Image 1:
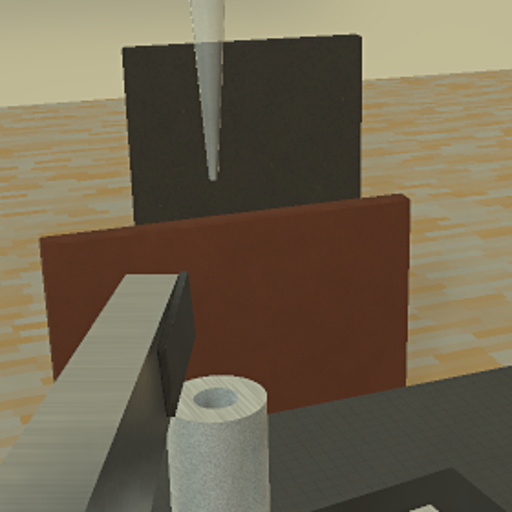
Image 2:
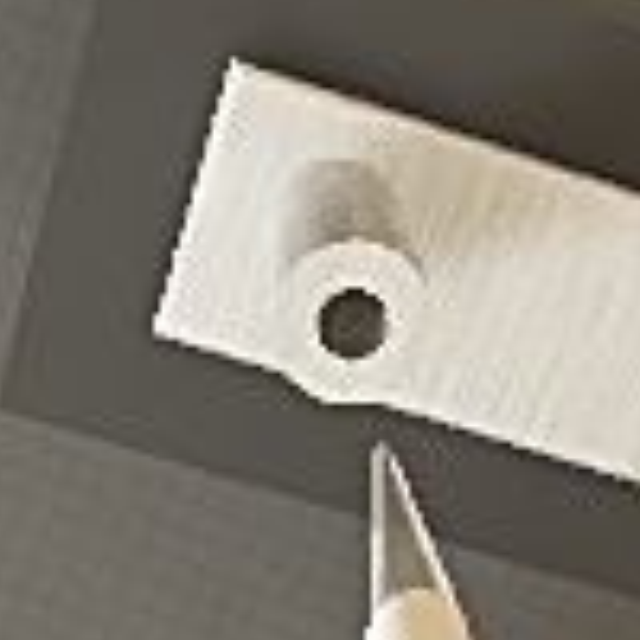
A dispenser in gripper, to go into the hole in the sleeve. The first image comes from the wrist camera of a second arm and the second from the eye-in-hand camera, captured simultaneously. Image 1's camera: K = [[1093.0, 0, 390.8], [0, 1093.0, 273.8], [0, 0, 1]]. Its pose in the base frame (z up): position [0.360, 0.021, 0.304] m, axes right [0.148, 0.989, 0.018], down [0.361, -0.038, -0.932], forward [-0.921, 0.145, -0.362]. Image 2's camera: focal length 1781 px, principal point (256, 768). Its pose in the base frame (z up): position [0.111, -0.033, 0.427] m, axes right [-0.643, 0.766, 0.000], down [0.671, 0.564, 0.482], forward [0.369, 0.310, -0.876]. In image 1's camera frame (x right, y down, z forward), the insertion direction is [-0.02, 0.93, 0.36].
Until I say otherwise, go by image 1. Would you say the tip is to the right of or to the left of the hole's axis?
right
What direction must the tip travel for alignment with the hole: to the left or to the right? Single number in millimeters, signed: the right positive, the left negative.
-1.4
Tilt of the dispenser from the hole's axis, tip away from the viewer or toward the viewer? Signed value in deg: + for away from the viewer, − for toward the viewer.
0
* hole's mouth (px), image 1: (216, 398)
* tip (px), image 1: (213, 179)
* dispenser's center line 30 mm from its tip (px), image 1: (208, 24)
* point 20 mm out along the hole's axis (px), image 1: (212, 311)
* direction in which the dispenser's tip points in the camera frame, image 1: [-0.03, 0.93, 0.37]
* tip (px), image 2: (383, 451)
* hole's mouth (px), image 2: (352, 324)
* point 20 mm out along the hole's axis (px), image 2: (360, 367)
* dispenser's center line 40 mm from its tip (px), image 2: (411, 604)
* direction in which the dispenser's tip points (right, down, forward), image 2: [0.00, -0.49, 0.87]
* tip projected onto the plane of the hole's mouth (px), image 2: (360, 332)
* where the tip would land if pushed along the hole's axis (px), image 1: (222, 398)
